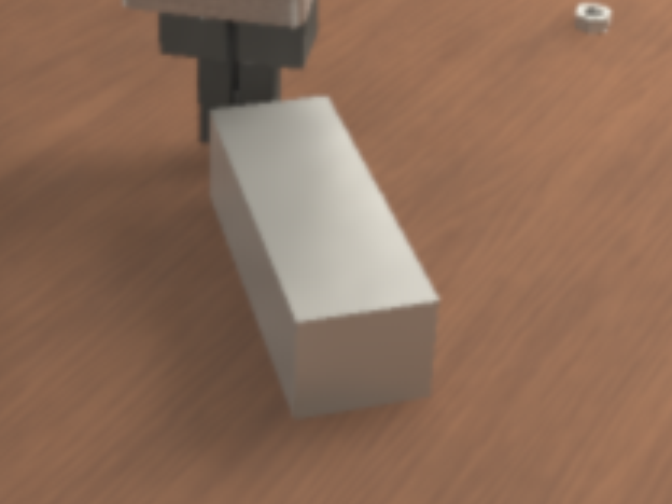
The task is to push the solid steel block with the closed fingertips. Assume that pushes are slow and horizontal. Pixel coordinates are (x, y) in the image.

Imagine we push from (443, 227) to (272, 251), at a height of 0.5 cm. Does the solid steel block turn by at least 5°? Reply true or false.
true
